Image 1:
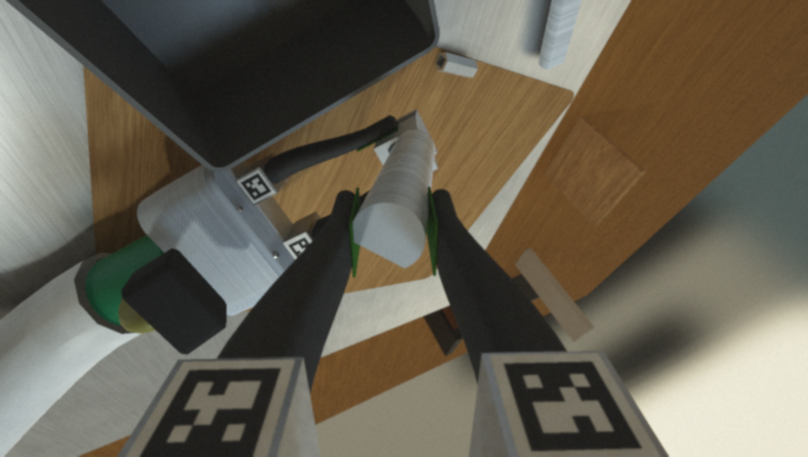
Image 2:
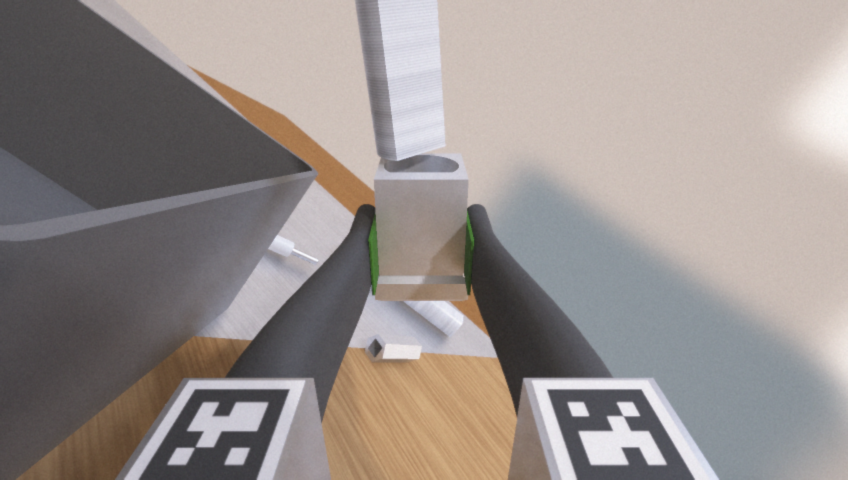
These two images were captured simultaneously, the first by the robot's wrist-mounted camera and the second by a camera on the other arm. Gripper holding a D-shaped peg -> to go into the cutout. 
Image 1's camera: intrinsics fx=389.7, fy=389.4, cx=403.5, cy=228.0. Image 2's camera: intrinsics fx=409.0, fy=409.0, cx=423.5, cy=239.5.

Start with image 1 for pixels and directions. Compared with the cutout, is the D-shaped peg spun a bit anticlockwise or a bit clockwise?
anticlockwise
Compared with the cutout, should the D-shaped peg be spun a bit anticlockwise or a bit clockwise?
clockwise
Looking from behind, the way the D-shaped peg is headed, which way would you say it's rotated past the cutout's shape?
Counterclockwise.
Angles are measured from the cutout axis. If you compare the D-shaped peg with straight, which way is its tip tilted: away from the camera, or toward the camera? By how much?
Away from the camera, 3 degrees
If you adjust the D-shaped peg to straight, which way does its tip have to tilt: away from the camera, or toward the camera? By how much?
Toward the camera, 3 degrees
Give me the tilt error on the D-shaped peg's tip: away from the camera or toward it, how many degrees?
Away from the camera, 3°
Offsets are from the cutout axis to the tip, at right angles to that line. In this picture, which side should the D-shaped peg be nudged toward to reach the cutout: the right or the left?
It should be nudged toward the left.
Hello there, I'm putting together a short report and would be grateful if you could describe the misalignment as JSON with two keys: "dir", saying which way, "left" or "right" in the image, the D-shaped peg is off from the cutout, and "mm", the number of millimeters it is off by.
{"dir": "right", "mm": 4.5}
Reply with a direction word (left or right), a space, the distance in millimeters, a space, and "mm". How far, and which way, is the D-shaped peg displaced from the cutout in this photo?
right 4.5 mm
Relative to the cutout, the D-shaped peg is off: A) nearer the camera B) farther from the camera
A
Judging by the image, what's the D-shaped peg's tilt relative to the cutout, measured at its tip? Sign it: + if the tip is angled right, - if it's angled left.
5°
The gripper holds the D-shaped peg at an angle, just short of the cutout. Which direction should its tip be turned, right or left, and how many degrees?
Left, 5 degrees
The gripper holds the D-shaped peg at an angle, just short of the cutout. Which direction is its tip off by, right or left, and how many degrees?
Right, 5 degrees
